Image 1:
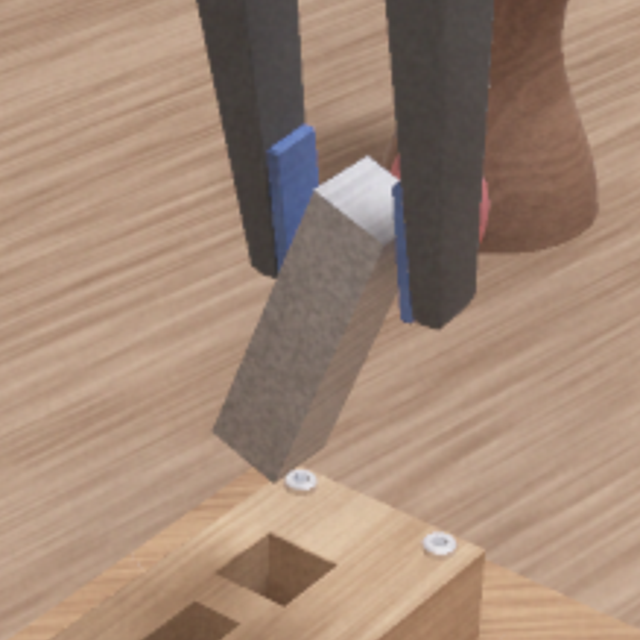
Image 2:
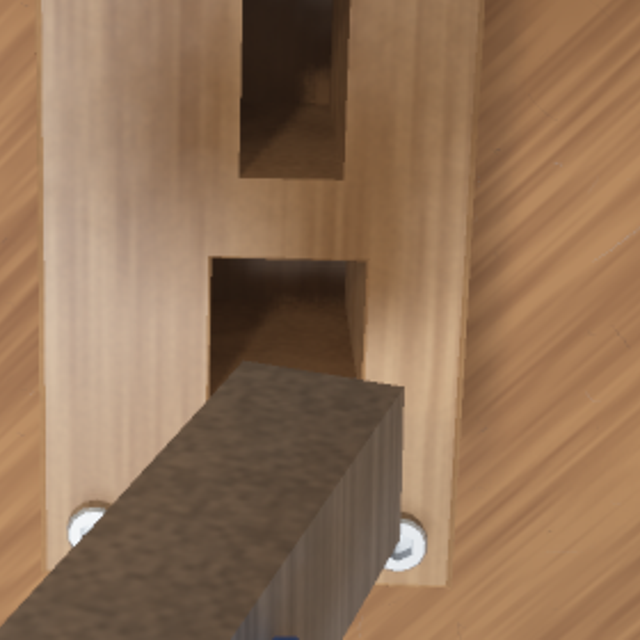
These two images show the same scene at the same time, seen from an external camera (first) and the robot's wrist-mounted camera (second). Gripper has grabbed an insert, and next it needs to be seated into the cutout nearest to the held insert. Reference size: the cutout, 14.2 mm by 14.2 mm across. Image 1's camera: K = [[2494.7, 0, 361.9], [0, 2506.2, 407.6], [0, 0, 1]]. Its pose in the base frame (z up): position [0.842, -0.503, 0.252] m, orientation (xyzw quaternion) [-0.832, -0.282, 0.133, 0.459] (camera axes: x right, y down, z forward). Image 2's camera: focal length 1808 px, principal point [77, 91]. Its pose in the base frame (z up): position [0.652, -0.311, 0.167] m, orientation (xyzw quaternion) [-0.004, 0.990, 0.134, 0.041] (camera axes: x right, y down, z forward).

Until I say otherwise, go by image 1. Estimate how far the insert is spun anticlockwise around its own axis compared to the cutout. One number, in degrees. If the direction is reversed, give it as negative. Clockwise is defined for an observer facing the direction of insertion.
1.1
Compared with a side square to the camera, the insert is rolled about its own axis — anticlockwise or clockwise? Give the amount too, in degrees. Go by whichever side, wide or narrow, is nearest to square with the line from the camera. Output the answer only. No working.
Clockwise, 21.8°
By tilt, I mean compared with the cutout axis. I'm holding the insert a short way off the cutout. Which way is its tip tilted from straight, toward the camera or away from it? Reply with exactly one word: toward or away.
away
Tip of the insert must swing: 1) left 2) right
2
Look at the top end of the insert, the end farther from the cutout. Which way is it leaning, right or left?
Right
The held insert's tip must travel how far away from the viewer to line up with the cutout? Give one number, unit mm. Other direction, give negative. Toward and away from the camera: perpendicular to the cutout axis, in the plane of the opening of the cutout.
-1.1
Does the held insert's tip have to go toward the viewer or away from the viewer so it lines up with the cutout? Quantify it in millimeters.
Toward, 1.1 mm
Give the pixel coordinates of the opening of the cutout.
[276, 567]
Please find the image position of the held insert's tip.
[268, 439]
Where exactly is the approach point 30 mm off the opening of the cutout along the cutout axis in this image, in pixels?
[279, 411]
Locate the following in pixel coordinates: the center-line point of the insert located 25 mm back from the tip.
[317, 329]
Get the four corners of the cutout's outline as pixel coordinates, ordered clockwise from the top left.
[214, 571], [269, 531], [337, 564], [284, 605]
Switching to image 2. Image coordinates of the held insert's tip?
[321, 449]
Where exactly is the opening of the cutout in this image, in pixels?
[286, 332]
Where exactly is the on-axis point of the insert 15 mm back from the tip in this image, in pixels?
[257, 536]
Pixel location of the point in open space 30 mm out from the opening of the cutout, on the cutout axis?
[298, 486]
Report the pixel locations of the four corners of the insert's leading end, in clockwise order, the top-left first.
[243, 360], [404, 386], [400, 539], [243, 508]
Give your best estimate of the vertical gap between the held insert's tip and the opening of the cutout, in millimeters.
24.0 mm
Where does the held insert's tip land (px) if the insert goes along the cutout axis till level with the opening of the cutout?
[309, 331]
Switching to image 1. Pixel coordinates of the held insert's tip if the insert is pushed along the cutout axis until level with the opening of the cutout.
[265, 563]
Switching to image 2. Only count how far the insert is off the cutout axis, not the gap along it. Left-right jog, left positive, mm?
2.0 mm
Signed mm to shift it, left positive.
2.0 mm
